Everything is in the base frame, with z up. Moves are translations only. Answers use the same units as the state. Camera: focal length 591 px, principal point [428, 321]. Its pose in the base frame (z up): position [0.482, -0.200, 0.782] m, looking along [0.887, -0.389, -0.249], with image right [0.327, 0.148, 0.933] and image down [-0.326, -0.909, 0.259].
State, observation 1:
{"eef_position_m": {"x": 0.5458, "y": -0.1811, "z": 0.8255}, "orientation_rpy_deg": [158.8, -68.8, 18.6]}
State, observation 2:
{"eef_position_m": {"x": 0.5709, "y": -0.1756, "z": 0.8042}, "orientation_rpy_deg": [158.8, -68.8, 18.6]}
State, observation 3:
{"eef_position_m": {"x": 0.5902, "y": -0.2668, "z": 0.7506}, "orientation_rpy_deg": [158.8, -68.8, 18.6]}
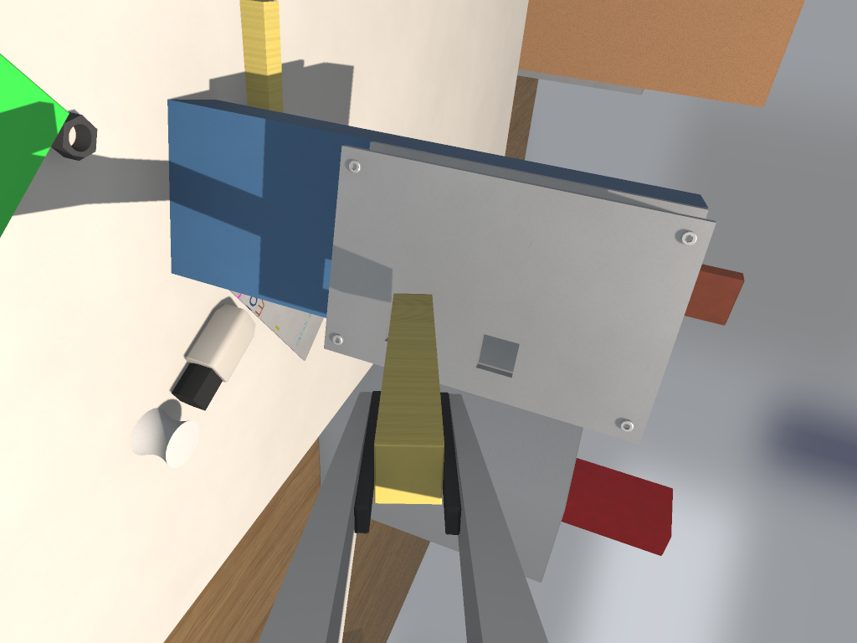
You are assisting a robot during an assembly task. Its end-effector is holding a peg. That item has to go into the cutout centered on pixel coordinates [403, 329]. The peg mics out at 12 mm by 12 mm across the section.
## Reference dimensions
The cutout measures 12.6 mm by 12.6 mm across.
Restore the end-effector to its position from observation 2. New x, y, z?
{"x": 0.5709, "y": -0.1756, "z": 0.8042}

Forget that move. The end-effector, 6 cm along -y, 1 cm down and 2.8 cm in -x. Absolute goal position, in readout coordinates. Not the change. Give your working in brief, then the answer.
Now at {"x": 0.5902, "y": -0.2668, "z": 0.7506}
Move by {"x": -0.0280, "y": -0.0600, "z": -0.0100}
x: 0.5902 - 0.0280 = 0.5622
y: -0.2668 - 0.0600 = -0.3268
z: 0.7506 - 0.0100 = 0.7406
Answer: {"x": 0.5622, "y": -0.3268, "z": 0.7406}

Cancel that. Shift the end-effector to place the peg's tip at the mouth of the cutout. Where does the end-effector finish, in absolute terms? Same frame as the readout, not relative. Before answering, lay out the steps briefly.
Now at {"x": 0.5902, "y": -0.2668, "z": 0.7506}
Move by {"x": 0.0121, "y": -0.0124, "z": -0.0062}
x: 0.5902 + 0.0121 = 0.6023
y: -0.2668 - 0.0124 = -0.2792
z: 0.7506 - 0.0062 = 0.7444
Answer: {"x": 0.6023, "y": -0.2792, "z": 0.7444}

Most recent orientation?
[158.8, -68.8, 18.6]
